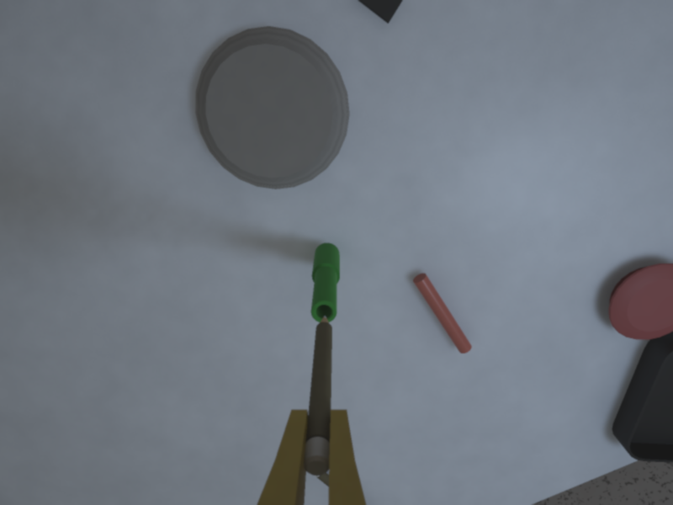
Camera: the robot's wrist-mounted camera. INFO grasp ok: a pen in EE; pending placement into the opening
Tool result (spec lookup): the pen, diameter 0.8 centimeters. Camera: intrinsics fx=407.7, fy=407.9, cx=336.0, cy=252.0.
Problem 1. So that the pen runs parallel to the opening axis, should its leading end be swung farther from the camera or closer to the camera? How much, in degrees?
1.5 degrees closer

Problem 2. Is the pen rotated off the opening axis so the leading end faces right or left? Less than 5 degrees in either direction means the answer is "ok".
ok

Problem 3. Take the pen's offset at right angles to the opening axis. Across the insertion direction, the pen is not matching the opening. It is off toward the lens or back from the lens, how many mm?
Toward the lens, 1.6 mm.
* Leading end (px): [324, 316]
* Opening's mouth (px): [323, 312]
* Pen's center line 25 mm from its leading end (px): [323, 343]
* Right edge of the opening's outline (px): [331, 312]
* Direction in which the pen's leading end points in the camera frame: [0.00, -0.35, 0.94]
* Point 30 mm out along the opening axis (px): [322, 345]
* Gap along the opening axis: 6.8 mm
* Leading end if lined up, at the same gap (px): [323, 319]
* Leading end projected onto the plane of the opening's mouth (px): [325, 309]
